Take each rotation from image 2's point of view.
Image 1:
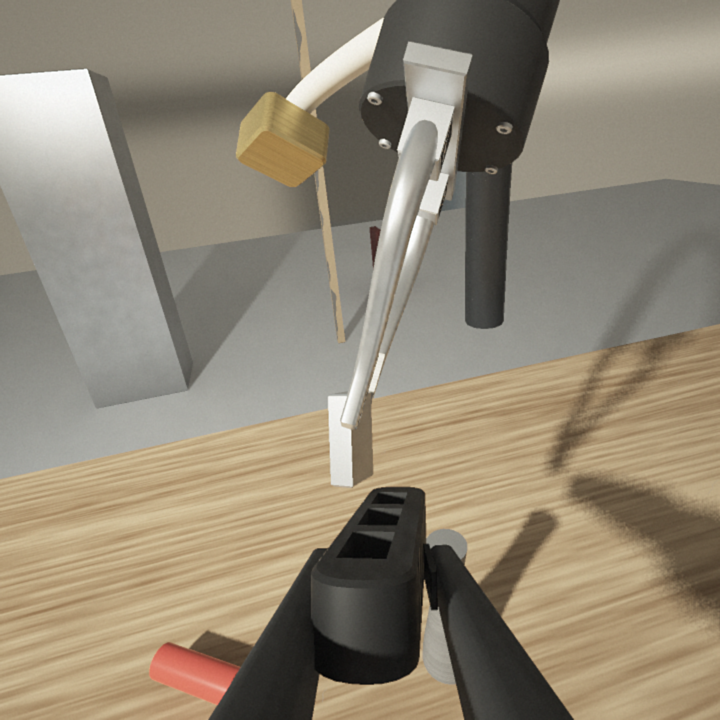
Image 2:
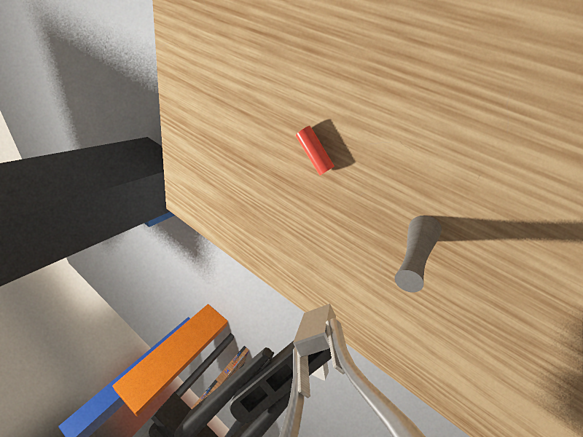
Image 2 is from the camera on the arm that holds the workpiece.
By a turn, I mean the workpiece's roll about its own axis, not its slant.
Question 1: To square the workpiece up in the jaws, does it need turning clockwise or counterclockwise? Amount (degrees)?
Counterclockwise, 16.7°

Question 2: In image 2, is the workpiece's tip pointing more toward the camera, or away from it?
Away
